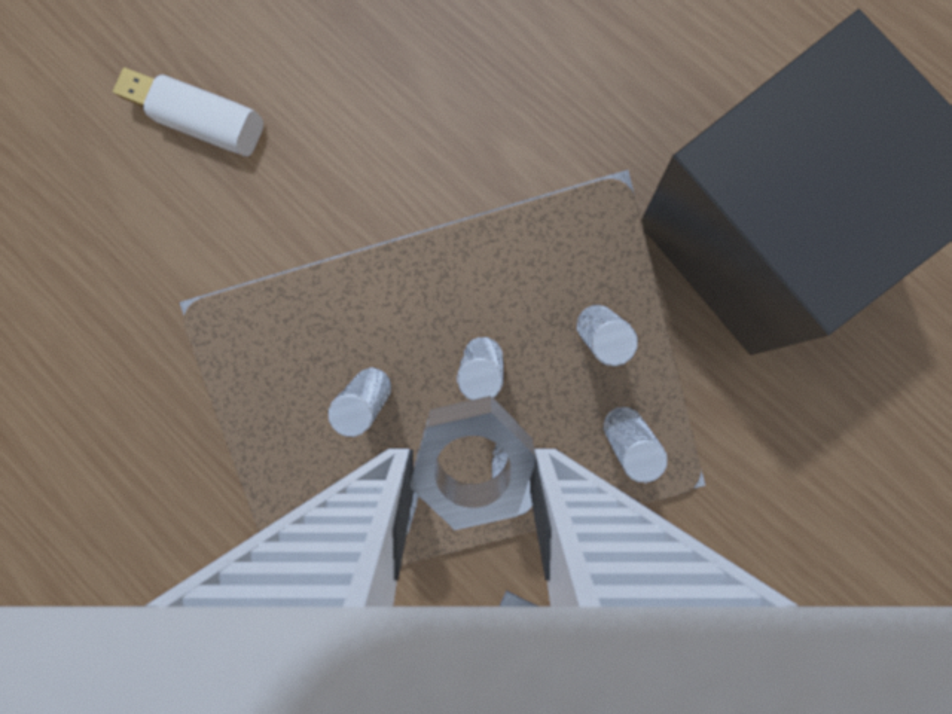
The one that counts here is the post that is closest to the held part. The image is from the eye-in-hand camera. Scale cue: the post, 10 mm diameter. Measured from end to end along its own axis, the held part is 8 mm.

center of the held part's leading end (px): (472, 450)
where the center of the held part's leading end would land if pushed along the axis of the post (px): (480, 384)
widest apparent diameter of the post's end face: 44 px
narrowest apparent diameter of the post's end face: 43 px
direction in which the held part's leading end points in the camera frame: [0.00, -0.22, 0.98]
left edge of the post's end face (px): (457, 380)

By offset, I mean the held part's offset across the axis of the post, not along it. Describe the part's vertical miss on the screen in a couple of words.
Too far down

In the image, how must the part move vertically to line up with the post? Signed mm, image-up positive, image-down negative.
+1 mm

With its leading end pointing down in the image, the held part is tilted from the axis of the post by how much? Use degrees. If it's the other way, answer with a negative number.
-2

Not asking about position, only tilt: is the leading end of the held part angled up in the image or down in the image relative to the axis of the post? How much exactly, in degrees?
2 degrees up
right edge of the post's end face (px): (502, 380)
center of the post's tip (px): (480, 380)
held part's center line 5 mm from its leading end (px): (472, 462)
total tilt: 3 degrees
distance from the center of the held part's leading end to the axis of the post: 1 mm
